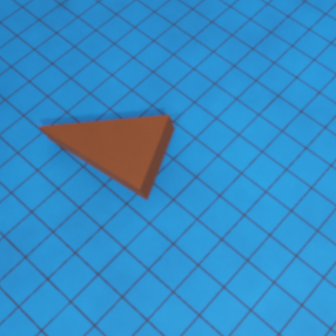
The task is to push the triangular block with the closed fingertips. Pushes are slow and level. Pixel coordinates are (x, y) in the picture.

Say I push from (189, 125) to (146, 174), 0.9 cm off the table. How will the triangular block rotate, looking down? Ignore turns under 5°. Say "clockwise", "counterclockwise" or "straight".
clockwise
